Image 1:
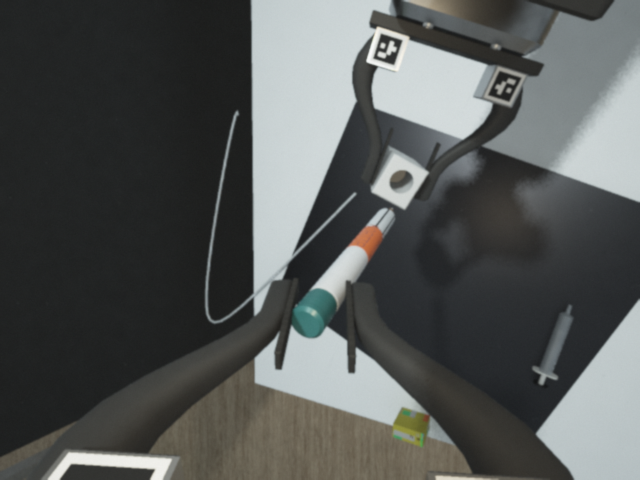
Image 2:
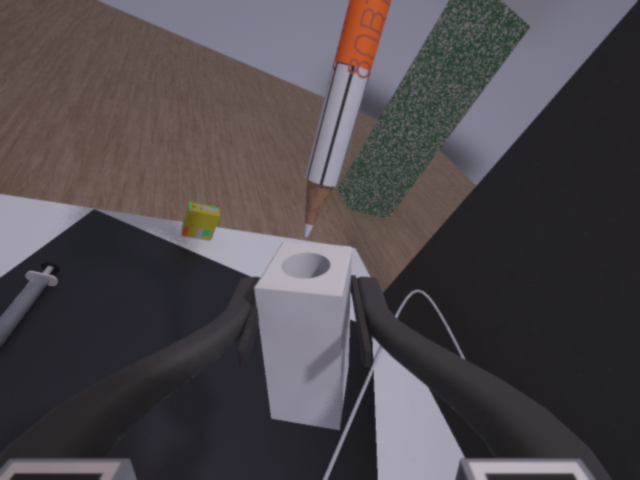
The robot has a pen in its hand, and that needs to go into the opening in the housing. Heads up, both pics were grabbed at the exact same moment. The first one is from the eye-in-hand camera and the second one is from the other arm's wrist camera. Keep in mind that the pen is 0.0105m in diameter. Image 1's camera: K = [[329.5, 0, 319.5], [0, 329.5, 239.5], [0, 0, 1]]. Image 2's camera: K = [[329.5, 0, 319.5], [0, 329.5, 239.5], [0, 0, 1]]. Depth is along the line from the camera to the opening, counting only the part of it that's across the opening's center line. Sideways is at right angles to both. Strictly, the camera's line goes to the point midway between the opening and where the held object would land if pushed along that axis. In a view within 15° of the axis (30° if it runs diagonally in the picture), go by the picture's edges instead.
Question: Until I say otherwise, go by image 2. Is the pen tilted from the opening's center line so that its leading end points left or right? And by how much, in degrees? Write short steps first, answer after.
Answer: Leading end at [305, 236]
50 mm back along its center line: [349, 76]
If it were straight, that would be at [299, 69]
The difference has a component of 50.9 px right
At about 3.66 px/mm, that's 50.9 / 3.66 = 13.9 mm
Its rear end leans asin(13.9 / 50) = 16° that way, so its leading end points left
=> 16° left
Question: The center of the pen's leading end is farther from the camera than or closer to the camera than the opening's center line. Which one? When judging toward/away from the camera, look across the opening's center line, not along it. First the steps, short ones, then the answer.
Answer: Image 2: leading end at [305, 236], opening at [306, 264]
Image 1: leading end at [392, 208], opening at [401, 181]
Let g be the gap along the axis, d the offset away from image 2's camera, and s the offset to the right in image 2
s ≈ 0.3 mm
In image 2 it looks 9.5 mm out along the axis: 0.85 g + 0.52 d = 9.5
In image 1 it looks -13.1 mm across the axis (right is positive): -0.75 d - 0.67 s = -13.1
Solving: g = 0.7 mm, d = 17.2 mm
=> Farther
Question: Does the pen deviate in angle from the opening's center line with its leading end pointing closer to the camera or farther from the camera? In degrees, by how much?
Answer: 3° closer
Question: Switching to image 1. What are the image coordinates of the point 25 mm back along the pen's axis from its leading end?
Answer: [383, 220]
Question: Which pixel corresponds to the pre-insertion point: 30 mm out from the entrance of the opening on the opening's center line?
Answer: [408, 193]
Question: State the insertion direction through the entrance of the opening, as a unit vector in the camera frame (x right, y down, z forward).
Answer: [0.10, -0.37, 0.92]
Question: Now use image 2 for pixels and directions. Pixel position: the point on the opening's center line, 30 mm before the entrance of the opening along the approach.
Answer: [301, 161]
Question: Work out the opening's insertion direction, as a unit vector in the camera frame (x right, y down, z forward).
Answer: [0.02, 0.89, 0.46]
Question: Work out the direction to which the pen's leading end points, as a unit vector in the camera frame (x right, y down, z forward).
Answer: [-0.26, 0.89, 0.38]
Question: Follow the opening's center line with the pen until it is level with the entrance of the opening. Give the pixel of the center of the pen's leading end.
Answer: [305, 237]
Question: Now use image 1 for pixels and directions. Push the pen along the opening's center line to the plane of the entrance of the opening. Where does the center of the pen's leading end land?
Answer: [392, 208]
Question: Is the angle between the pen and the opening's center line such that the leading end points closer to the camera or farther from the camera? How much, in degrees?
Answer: 9° farther
